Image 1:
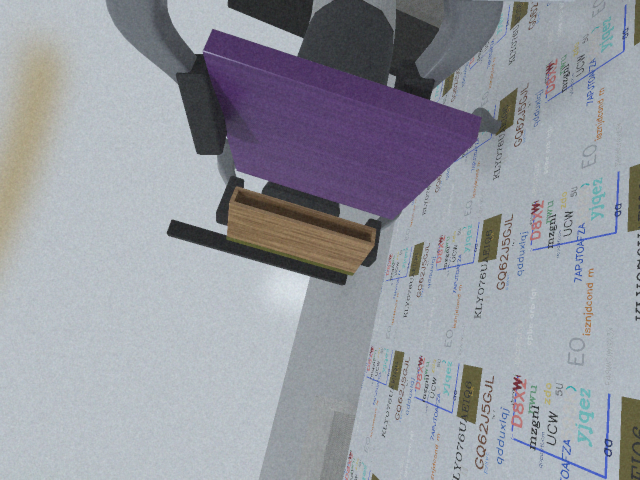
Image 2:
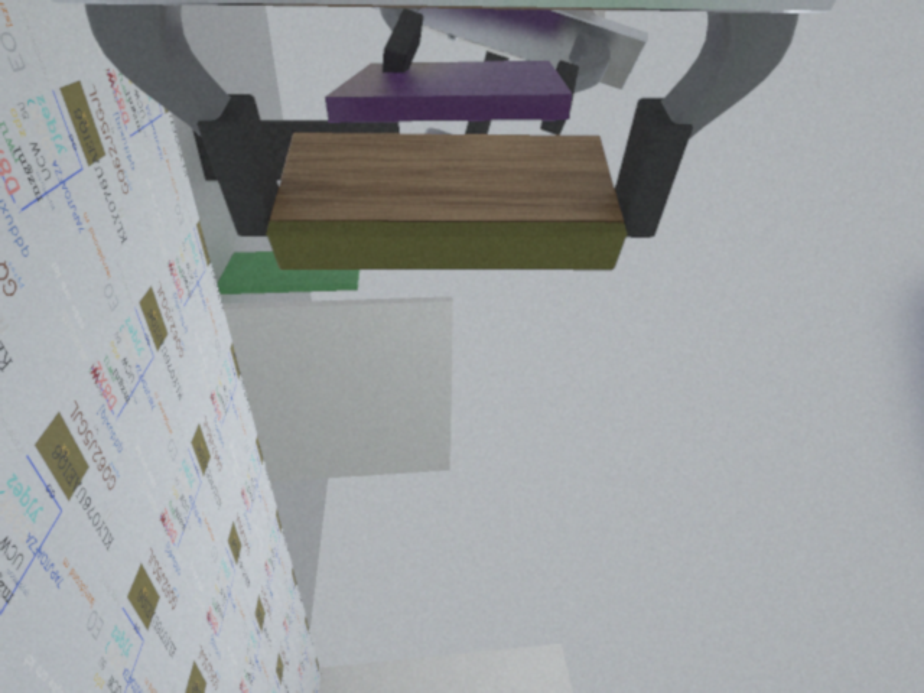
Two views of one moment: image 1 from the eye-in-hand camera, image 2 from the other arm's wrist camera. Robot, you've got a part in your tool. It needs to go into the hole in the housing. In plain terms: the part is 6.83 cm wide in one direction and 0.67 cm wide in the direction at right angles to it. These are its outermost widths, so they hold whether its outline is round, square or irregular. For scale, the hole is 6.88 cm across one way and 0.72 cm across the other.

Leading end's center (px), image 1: [317, 188]
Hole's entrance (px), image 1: [305, 216]
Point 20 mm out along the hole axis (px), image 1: [314, 190]
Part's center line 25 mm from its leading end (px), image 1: [323, 164]
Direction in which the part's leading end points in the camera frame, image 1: [-0.10, 0.22, 0.97]
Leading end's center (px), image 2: [447, 108]
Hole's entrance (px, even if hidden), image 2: [448, 154]
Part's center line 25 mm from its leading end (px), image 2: [452, 92]
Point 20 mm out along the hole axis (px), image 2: [447, 107]
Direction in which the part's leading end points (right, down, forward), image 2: [-0.04, 0.56, -0.82]
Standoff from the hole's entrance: 26.8 mm
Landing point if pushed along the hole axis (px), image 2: [447, 169]
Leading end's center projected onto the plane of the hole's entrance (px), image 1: [303, 223]

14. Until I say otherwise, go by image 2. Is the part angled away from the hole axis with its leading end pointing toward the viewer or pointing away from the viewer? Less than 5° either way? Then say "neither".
Toward

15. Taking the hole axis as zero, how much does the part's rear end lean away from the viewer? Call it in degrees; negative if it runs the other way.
+21

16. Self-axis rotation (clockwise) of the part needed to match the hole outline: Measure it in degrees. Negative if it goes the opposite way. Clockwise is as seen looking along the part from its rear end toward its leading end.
-2

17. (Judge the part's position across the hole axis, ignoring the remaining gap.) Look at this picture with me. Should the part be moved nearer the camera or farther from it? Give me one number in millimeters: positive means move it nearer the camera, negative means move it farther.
+4.4 mm

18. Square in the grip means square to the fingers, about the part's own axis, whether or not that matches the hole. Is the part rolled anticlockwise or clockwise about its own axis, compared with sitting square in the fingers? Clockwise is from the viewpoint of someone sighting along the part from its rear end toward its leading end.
Clockwise
